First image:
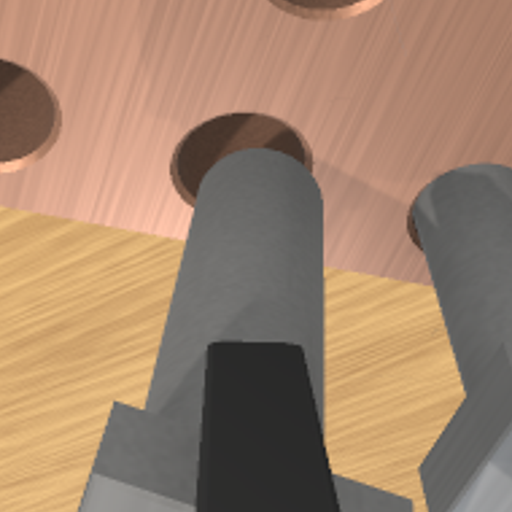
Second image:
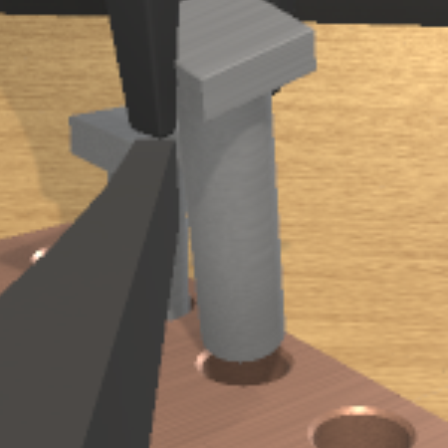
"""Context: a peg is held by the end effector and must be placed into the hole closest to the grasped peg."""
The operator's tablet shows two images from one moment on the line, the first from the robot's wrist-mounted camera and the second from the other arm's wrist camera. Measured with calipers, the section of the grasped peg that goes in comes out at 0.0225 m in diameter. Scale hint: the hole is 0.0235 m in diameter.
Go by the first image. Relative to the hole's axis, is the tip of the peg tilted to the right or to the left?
Right
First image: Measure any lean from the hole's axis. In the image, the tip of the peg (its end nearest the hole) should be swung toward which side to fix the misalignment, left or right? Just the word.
left
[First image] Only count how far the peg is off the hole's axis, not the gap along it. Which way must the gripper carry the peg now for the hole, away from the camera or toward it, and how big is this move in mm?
Toward the camera, 3.2 mm.
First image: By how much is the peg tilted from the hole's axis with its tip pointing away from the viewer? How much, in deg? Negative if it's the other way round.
18
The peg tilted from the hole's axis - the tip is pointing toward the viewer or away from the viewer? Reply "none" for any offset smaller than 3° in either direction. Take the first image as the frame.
Away
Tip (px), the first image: (259, 206)
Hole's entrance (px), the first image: (241, 168)
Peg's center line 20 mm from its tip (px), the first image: (252, 262)
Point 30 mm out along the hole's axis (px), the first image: (255, 293)
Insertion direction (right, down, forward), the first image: [-0.03, -0.56, 0.83]
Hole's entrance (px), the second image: (245, 362)
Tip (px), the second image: (243, 331)
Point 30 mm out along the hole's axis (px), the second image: (244, 257)
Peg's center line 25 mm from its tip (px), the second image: (237, 260)
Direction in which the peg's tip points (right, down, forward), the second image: [0.04, 0.82, 0.57]
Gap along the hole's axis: 7.0 mm
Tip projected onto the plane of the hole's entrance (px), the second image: (243, 355)
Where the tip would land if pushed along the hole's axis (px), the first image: (256, 179)
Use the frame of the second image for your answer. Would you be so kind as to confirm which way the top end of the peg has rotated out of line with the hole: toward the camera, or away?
Toward
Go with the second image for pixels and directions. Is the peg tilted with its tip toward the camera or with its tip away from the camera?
It's tilted 18° with its tip away from the camera.
